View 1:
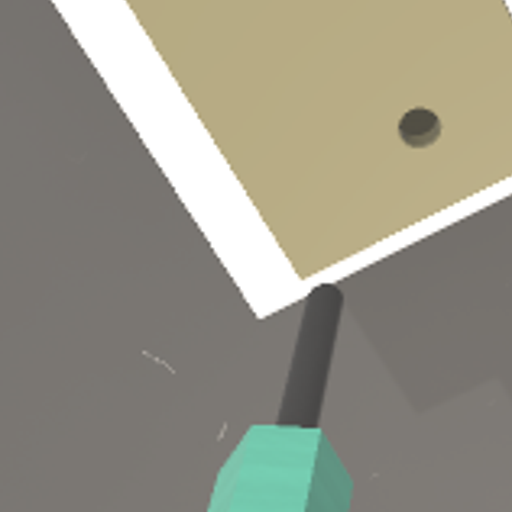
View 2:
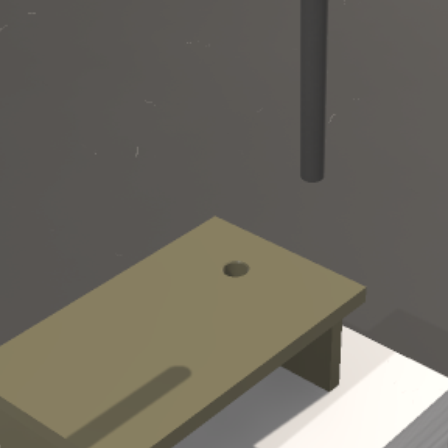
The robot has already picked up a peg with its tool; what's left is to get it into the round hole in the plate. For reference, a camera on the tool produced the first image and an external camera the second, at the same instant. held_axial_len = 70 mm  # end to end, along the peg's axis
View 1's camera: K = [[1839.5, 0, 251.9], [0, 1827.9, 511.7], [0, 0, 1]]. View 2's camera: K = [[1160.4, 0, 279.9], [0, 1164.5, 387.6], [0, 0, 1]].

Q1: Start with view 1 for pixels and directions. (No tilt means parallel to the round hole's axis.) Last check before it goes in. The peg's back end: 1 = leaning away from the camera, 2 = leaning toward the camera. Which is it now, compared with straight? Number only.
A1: 2

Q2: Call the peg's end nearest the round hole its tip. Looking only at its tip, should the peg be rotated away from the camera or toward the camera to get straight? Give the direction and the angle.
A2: Toward the camera, 5°

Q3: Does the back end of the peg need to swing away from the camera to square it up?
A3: Yes

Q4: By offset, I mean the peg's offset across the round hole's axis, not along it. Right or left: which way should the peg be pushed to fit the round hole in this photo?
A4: It should be pushed to the right.

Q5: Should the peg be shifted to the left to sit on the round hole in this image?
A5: No

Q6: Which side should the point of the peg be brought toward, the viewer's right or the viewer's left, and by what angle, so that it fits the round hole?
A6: The viewer's left, 7°

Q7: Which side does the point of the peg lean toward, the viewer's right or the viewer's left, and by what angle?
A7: The viewer's right, 7°

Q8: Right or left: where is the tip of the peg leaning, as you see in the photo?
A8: right

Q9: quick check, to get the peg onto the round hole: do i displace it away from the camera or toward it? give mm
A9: toward the camera, 8.2 mm

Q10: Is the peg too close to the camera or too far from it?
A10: Too far
